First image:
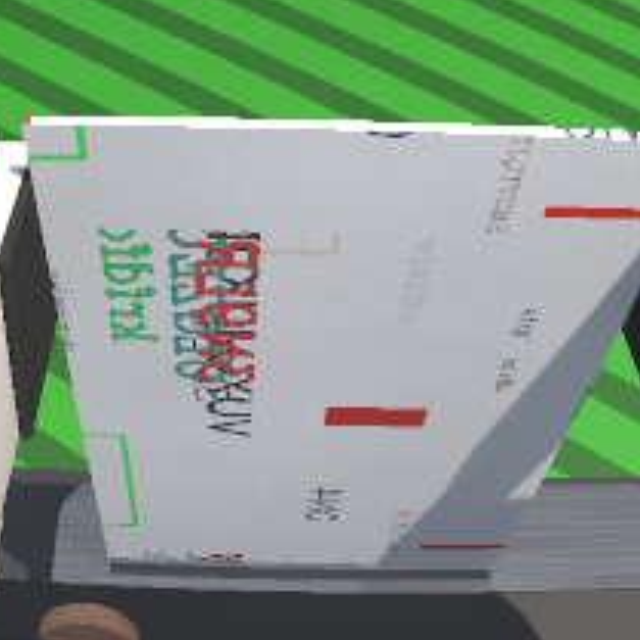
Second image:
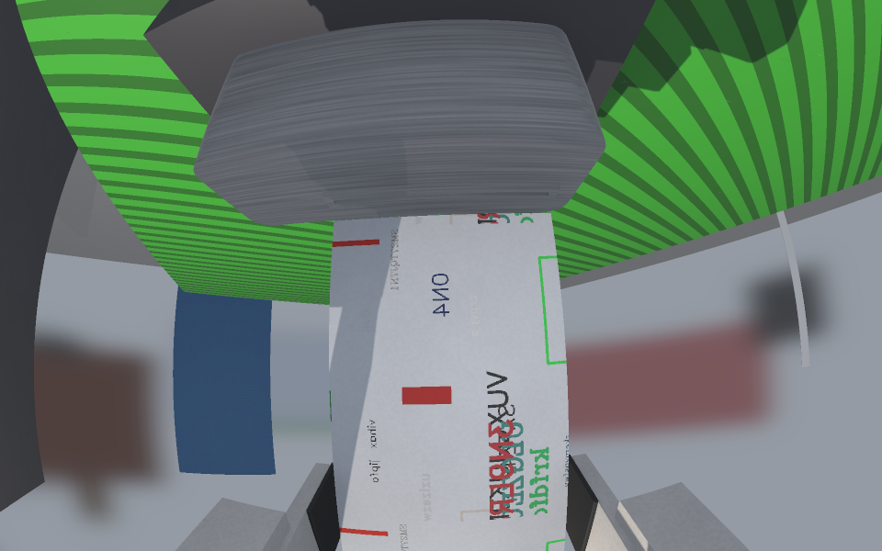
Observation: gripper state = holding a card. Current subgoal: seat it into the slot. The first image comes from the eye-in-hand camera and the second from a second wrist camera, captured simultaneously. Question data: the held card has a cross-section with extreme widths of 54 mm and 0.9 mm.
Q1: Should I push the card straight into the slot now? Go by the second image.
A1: Yes. It's lined up and straight, so guide it straight in.
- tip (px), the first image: x=303, y=561
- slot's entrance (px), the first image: x=302, y=574
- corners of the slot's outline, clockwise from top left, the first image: x=114, y=562, x=486, y=568, x=487, y=580, x=113, y=573
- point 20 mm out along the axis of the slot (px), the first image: x=312, y=517
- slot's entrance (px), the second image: x=441, y=195
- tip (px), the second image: x=442, y=215
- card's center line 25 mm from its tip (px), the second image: x=446, y=318
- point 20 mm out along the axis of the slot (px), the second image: x=443, y=273
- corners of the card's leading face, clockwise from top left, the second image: x=339, y=219, x=545, y=212, x=544, y=213, x=340, y=221
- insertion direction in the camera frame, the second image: [-0.03, -0.97, 0.24]
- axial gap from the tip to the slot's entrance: 5.4 mm
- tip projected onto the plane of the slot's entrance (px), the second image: x=441, y=195
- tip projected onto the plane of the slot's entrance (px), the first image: x=301, y=575
